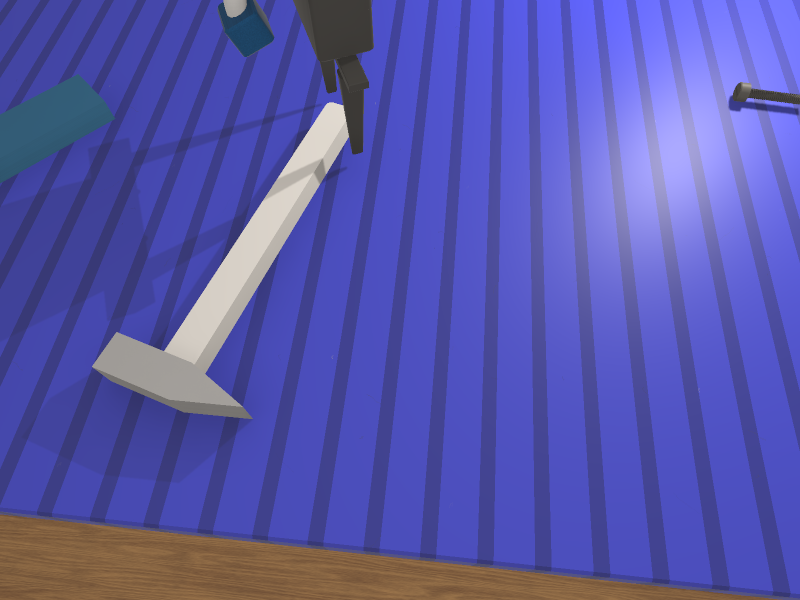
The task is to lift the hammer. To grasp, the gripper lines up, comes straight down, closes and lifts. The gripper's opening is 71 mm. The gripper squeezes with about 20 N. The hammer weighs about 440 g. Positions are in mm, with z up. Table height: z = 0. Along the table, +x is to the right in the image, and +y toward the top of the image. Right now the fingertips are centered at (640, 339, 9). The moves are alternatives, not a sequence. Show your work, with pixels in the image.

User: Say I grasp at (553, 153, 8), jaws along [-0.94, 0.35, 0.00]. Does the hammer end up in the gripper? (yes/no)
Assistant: Open fingertips: (154, 310) and (247, 344)
Their height above the table: 8 mm
Way in: clear.
The fingers overlap it by 11 mm from their tips.
Width at the pads: 22 mm
Once gripped, the pads press on it head-on.
Weight: about 440 g
Center of mass: (183, 354), 22 mm horizontally from the middle of where it's gripped
The pads can hold that.
Answer: yes

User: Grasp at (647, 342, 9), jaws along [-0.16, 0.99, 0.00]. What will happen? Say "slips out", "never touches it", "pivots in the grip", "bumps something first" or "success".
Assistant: Open fingertips: (347, 88) and (358, 150)
Their height above the table: 9 mm
Way in: clear.
The fingers overlap it by 10 mm from their tips.
They meet a corner or a slope.
That's too steep for friction to hold.
Answer: slips out

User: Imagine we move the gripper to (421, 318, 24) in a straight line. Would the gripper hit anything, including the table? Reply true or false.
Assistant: Path of the gripper's tip: (344, 121) to (60, 127)
Height above the table: 9 mm to 24 mm
After 16 mm, a finger hits the hammer at (326, 135).
Answer: true

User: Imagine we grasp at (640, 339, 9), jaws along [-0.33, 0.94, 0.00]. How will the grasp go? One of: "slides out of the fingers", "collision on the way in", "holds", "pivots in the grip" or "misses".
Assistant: Open fingertips: (332, 92) and (357, 152)
Their height above the table: 9 mm
Way in: clear.
The fingers overlap it by 10 mm from their tips.
They meet a corner or a slope.
That's too steep for friction to hold.
Answer: slides out of the fingers

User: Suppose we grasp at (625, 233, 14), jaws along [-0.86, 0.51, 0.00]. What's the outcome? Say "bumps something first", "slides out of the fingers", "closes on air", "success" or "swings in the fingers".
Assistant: Open fingertips: (276, 203) and (357, 243)
Their height above the table: 14 mm
Way in: a finger hits the hammer at (277, 196).
Answer: bumps something first

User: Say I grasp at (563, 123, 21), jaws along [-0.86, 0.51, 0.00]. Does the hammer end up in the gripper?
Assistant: Open fingertips: (159, 335) and (248, 390)
Their height above the table: 21 mm
Way in: clear.
The fingers overlap it by 4 mm from their tips.
They only catch its edge, so the first finger pushes it aside.
Answer: No

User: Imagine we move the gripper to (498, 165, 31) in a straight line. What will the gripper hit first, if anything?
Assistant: Path of the gripper's tip: (344, 121) to (106, 295)
Height above the table: 9 mm to 31 mm
After 51 mm, a finger hits the hammer at (300, 170).
Answer: The hammer

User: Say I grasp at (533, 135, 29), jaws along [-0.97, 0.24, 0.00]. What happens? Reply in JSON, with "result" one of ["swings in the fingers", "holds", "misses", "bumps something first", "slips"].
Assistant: Open fingertips: (98, 327) and (205, 351)
Their height above the table: 29 mm
Way in: clear.
Between the pads: nothing. They close 4 mm short of it.
Answer: {"result": "misses"}
